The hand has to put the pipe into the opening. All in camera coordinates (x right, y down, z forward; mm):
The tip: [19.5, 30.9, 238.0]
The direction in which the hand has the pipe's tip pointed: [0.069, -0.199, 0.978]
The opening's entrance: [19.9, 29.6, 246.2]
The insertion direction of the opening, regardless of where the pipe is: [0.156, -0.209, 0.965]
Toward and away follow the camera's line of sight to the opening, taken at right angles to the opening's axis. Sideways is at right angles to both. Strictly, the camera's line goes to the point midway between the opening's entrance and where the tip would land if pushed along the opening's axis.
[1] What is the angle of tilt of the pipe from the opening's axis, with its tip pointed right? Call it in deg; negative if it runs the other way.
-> -5
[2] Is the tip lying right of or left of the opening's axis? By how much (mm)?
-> 0.8 mm right
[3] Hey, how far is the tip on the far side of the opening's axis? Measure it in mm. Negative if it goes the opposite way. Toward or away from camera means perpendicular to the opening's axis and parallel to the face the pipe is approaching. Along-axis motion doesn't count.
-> -0.6
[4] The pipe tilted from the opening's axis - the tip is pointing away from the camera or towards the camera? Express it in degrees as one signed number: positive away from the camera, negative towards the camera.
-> 2
